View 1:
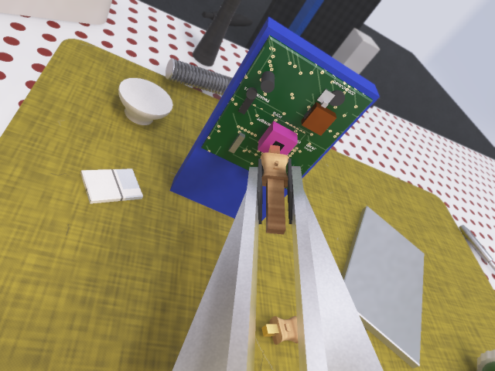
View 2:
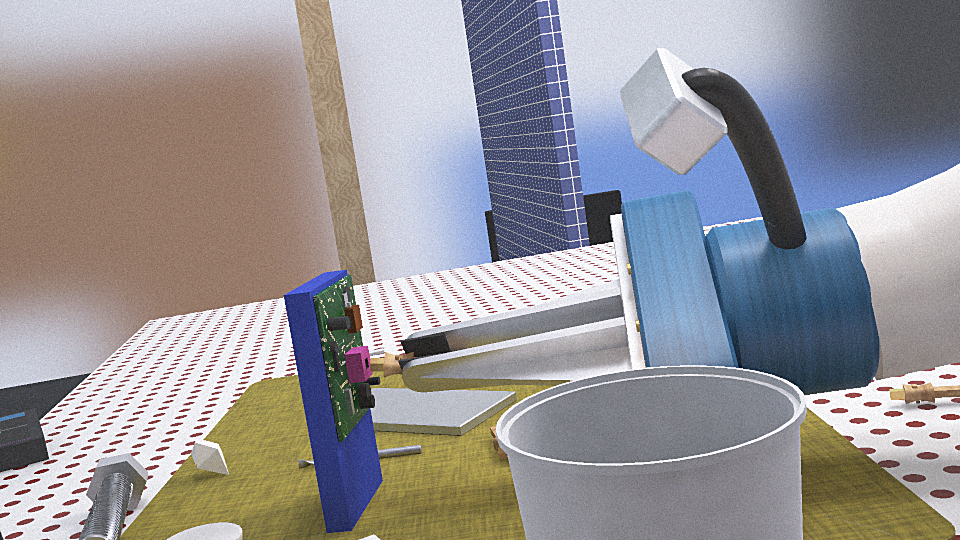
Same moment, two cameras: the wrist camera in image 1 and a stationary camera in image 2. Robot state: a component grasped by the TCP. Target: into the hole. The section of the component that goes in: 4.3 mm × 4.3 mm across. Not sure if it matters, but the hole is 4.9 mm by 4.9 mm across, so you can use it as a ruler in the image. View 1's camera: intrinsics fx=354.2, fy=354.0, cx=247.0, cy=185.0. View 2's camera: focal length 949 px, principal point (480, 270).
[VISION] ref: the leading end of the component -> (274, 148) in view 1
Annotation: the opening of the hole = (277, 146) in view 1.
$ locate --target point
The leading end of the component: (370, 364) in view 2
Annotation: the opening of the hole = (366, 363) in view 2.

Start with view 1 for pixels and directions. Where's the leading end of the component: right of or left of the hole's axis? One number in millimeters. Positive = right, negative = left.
-1.4
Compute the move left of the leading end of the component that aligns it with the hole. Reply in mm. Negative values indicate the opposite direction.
-1.4
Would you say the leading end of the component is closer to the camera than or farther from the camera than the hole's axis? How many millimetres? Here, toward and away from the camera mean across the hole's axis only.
0.4 mm closer
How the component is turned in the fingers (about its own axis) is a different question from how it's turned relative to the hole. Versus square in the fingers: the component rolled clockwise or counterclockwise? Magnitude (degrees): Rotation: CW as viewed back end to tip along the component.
Hard to tell from this view: somewhere between 34.0° clockwise and 3.0° clockwise. I'd look again from closer, or from another side.
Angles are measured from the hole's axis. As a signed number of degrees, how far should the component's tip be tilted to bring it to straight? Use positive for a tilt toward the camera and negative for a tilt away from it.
-11.0°
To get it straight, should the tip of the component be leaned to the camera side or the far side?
Lean it 11.0° to the far side.
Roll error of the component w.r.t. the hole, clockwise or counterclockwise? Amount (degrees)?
Unclear from this view: probably between 11.0° counterclockwise and 43.0° counterclockwise. A closer look or another angle would help.
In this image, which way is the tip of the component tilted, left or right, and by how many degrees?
Left, 2.0 degrees
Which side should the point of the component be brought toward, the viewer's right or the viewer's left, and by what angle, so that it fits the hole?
The viewer's right, 2.0°
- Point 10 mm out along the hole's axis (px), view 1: (277, 160)
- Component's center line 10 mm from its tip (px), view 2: (392, 364)
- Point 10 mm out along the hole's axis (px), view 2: (388, 360)
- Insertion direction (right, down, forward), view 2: [-0.98, 0.12, 0.16]
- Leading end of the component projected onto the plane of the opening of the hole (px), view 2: (366, 365)
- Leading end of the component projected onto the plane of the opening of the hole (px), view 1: (274, 145)
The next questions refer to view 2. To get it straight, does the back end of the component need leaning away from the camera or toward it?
Toward the camera
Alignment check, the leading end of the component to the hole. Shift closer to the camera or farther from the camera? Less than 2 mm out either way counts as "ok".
ok
